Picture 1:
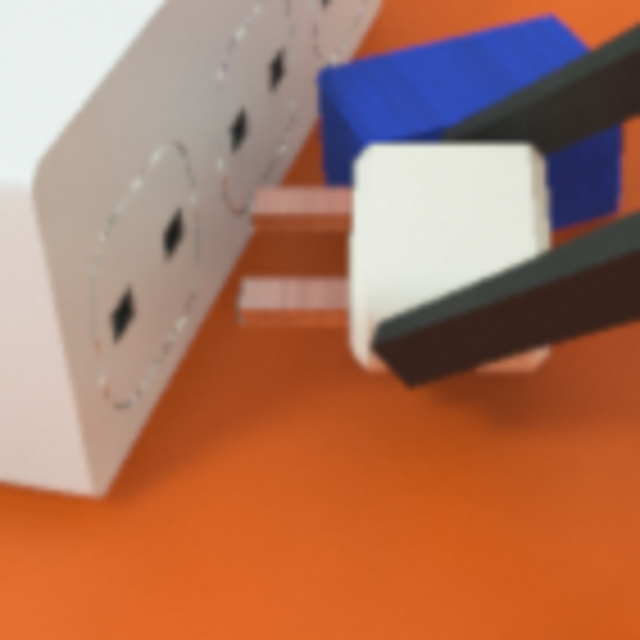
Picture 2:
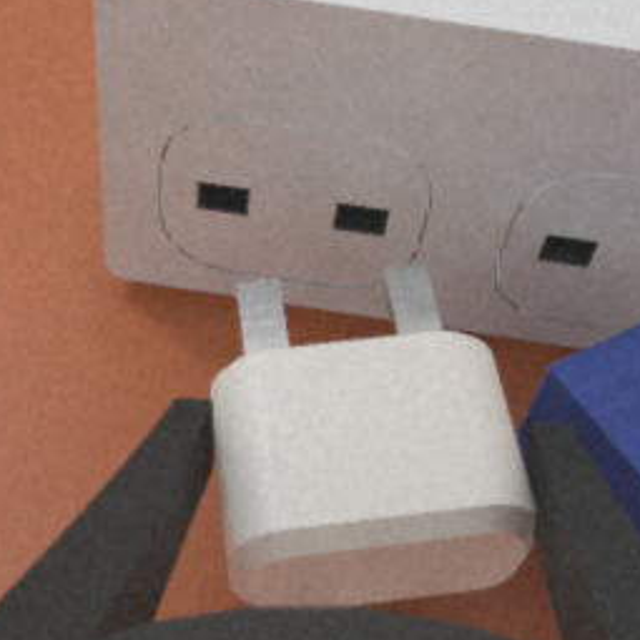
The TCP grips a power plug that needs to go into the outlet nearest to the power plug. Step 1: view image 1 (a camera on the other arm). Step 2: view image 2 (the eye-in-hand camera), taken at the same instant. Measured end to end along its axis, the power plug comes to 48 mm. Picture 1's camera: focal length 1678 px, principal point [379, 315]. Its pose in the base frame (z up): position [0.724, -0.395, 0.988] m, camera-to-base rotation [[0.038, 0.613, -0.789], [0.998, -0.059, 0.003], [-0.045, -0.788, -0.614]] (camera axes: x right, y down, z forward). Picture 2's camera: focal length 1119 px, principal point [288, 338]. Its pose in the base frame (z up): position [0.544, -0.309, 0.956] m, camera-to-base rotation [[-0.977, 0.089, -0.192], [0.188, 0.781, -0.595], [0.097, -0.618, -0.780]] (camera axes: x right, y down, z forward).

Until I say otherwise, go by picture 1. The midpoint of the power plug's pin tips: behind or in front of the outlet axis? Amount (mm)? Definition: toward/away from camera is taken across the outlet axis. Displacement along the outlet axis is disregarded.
5.5 mm behind
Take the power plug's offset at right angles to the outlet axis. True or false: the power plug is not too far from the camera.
False
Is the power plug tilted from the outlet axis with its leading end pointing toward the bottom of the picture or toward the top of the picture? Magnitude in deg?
7 degrees down
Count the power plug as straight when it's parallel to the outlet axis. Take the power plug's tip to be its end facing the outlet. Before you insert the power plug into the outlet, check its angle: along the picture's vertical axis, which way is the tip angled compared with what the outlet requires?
Down
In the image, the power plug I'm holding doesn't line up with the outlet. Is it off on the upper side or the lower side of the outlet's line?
upper
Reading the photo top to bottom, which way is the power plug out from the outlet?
Toward the top
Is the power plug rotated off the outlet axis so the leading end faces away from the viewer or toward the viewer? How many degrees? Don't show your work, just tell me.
12 degrees toward
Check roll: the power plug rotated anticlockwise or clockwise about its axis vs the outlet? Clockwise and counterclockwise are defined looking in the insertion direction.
Anticlockwise
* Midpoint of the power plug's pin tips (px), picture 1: [245, 255]
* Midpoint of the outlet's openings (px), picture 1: [149, 273]
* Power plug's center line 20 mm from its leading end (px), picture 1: [370, 254]
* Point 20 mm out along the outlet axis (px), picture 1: [268, 289]
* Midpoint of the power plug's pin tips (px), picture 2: [330, 279]
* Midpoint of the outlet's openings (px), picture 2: [292, 209]
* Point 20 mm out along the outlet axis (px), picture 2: [276, 304]
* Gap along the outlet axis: 13.8 mm
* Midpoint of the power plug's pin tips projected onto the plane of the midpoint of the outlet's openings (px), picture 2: [338, 214]
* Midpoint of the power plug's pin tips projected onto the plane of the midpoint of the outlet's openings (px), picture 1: [165, 245]
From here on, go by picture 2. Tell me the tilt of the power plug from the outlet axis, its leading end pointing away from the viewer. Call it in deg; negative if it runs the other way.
-1
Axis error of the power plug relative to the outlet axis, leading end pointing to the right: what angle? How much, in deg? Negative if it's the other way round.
-14
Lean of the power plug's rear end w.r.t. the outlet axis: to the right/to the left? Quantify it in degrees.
14 degrees right
